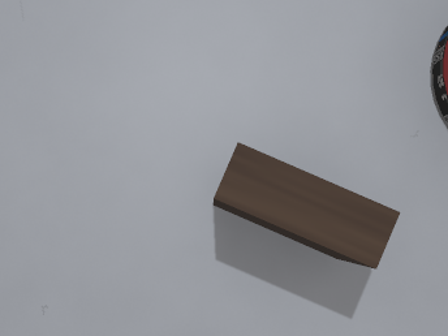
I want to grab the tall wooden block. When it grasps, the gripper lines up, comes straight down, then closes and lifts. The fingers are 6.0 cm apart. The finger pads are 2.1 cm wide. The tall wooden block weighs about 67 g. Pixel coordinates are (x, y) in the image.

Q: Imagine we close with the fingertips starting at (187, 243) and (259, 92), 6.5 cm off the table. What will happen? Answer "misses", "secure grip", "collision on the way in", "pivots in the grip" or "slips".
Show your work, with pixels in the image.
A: Way in: clear.
The fingers overlap it by 3.5 cm from their tips.
Width at the pads: 1.9 cm
Once gripped, the pads press on it head-on.
Weight: about 67 g
Center of mass: (293, 208), 2.6 cm horizontally from the middle of where it's gripped
The pads can hold that.
Answer: secure grip
